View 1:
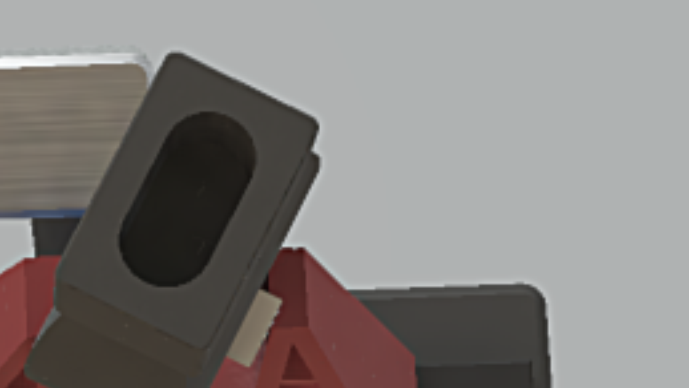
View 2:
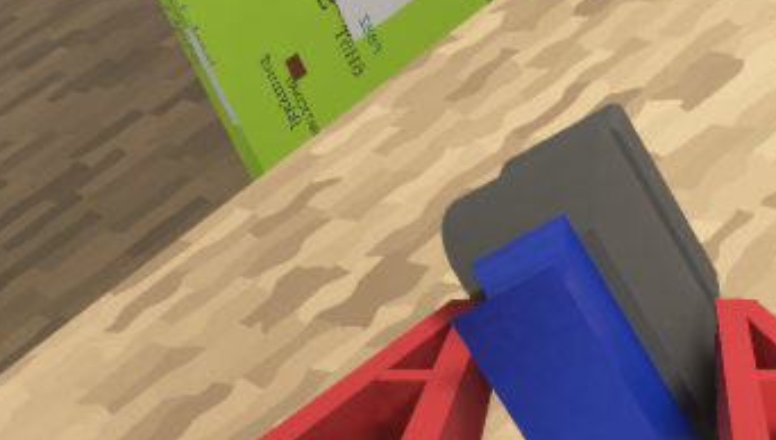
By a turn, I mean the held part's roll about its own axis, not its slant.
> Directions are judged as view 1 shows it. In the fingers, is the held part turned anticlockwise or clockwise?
Clockwise
